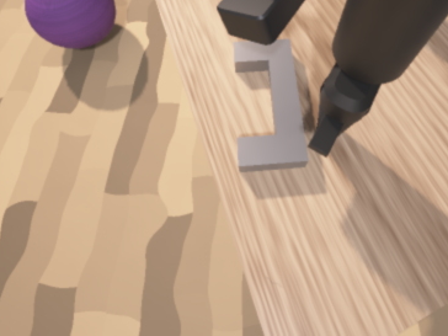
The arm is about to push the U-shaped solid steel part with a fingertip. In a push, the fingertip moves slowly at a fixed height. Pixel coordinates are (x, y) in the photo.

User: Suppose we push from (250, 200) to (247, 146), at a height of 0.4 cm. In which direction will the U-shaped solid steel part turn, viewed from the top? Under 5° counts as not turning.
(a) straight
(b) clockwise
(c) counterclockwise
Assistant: b
